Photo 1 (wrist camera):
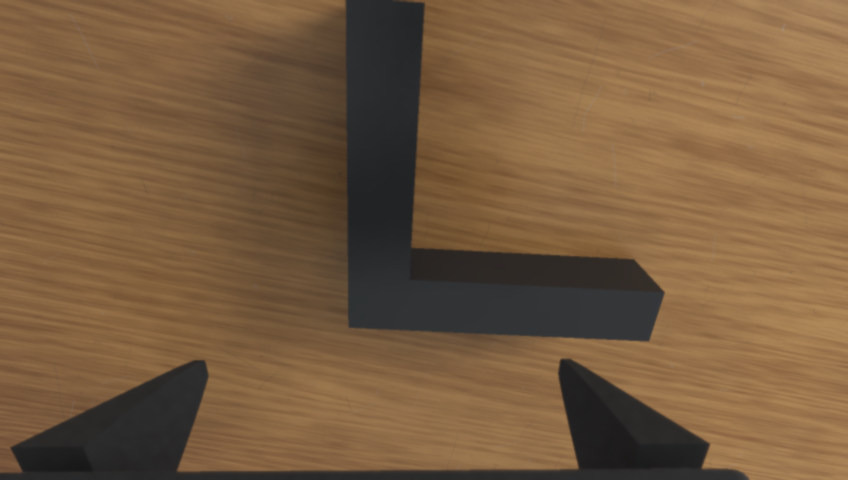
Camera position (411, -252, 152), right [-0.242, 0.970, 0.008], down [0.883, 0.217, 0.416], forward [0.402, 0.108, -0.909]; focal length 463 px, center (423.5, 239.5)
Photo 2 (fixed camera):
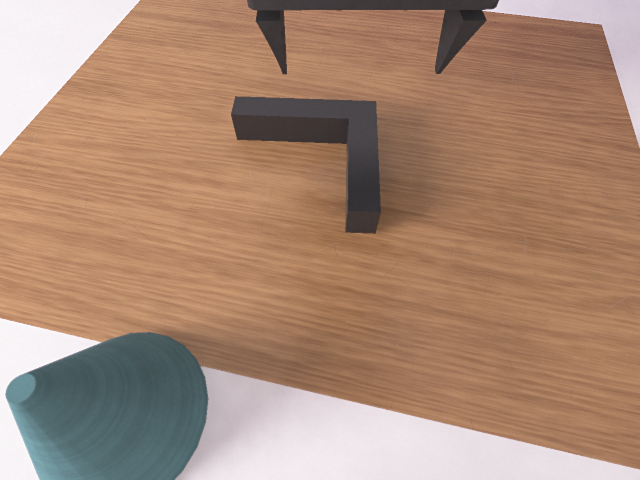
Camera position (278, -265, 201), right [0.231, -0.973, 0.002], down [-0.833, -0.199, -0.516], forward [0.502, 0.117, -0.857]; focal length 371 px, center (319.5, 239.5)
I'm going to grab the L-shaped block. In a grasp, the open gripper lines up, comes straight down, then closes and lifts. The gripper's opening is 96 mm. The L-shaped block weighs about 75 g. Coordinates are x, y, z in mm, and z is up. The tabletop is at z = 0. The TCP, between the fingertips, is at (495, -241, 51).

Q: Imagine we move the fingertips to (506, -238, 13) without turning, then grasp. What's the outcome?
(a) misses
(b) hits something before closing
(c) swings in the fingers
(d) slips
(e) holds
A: b
